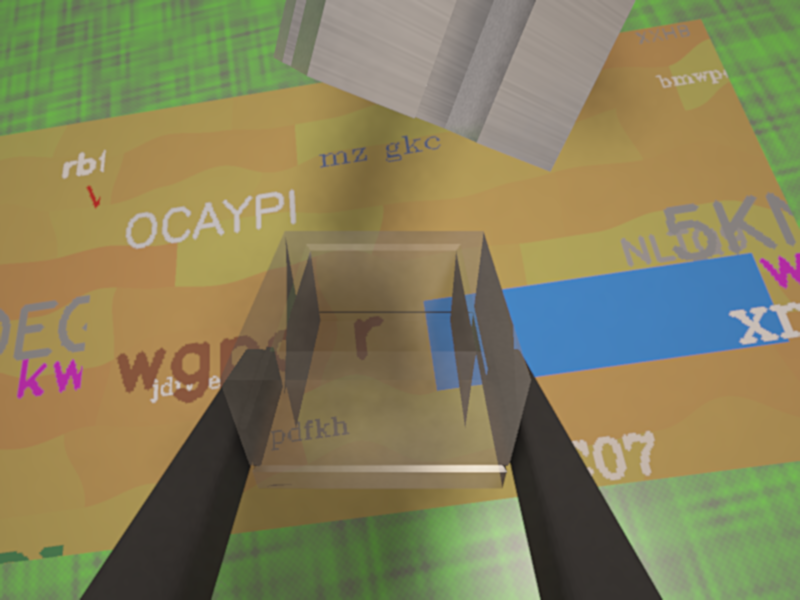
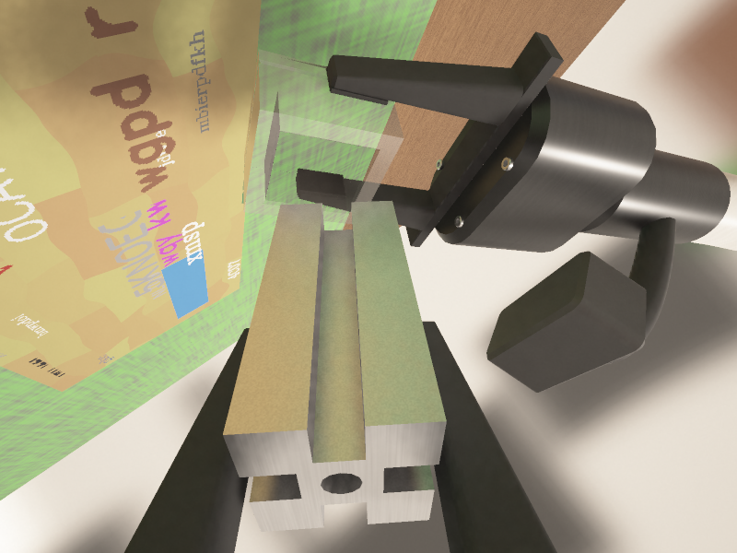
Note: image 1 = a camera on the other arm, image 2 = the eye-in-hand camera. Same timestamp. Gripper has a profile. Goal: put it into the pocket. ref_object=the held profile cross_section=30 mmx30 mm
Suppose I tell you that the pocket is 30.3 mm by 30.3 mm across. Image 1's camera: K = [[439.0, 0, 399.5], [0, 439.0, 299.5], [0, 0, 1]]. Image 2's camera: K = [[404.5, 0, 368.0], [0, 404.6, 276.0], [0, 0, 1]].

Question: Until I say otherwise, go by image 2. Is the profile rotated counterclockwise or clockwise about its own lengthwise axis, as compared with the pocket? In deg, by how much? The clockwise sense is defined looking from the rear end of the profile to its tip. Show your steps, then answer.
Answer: Across its tip, its midline runs from [287, 252] to [391, 247]
Matched to the pocket, that would run from [288, 237] to [388, 261]
So it's rolled about 18° counterclockwise
Final answer: counterclockwise, 18°
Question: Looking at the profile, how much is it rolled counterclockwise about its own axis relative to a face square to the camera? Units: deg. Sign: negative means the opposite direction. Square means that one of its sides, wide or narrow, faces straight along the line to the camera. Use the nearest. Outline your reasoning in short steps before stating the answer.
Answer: Across its tip, its midline runs from [287, 252] to [391, 247]
Square to the camera, that would run from [287, 250] to [391, 249]
So it's rolled about 3° counterclockwise
Final answer: 3
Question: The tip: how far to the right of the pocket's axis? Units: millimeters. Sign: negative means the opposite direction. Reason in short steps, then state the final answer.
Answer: Tip at [339, 249], pocket at [318, 177]
Gap along the axis ≈ 31.1 mm
Pushed straight in, it lands at [329, 171]
Its miss has a component of 11.5 px right
Scale that way ≈ 3.03 px/mm
Offset = 11.5 / 3.03 = 3.8 mm
Final answer: 3.8
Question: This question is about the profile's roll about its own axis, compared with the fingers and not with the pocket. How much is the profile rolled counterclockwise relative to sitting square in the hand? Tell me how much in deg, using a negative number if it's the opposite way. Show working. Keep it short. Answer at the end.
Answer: Across its tip, its midline runs from [287, 252] to [391, 247]
Square in the fingers, that would run from [287, 251] to [391, 247]
So it's rolled about 0°
Final answer: 0
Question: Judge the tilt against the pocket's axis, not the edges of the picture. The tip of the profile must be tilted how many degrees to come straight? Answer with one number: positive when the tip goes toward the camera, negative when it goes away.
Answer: +23°
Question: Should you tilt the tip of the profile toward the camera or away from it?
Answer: toward
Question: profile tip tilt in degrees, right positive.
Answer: 4
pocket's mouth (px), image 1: [380, 289]
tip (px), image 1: [399, 109]
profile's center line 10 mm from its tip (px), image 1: [427, 26]
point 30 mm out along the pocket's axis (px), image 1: [374, 112]
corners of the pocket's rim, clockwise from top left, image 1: [310, 246], [456, 246], [476, 347], [277, 347]
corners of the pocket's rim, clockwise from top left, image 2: [280, 133], [376, 151], [347, 212], [265, 202]
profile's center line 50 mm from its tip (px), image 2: [340, 391]
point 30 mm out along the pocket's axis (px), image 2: [326, 252]
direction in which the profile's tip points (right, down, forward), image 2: [-0.06, -0.59, 0.80]
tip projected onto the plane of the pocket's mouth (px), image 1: [399, 298]
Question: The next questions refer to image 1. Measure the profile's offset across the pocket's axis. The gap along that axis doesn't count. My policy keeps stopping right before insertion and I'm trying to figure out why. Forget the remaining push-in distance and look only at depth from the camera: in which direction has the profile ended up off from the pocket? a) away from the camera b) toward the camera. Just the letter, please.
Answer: b
